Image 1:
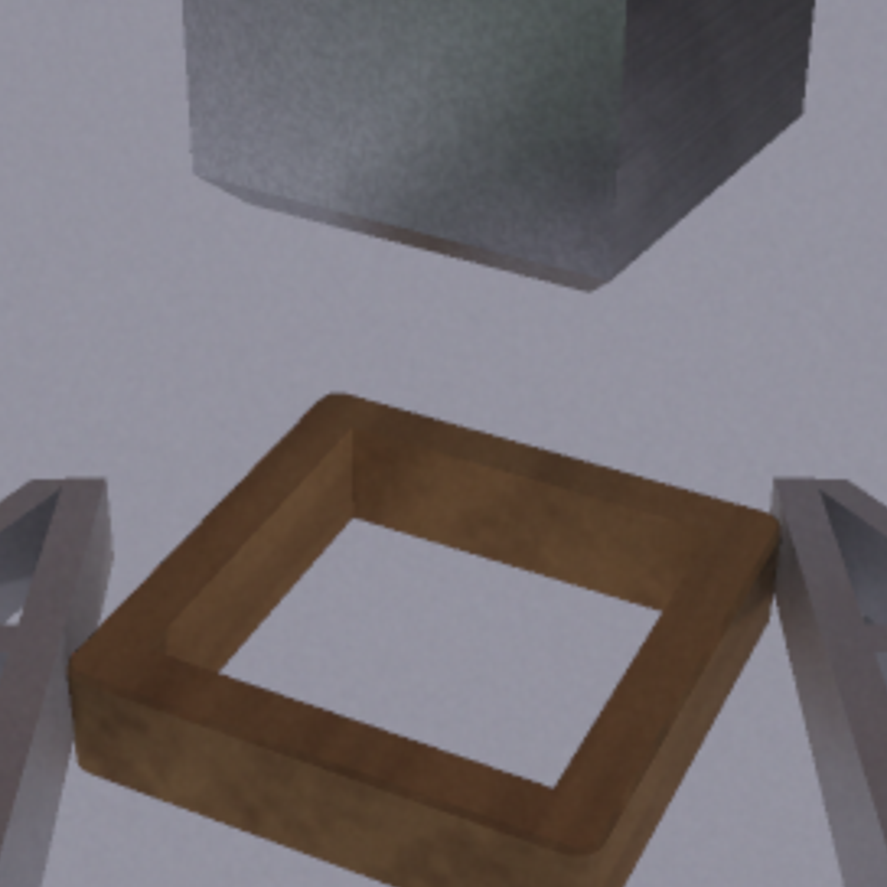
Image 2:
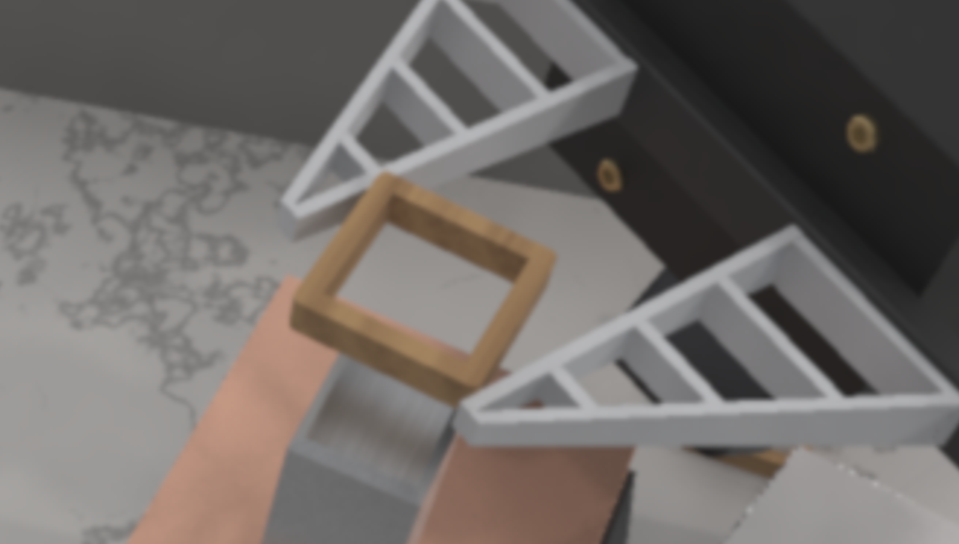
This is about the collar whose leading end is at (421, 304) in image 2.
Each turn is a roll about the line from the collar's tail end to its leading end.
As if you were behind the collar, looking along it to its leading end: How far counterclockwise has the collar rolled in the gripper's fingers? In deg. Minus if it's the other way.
25.9
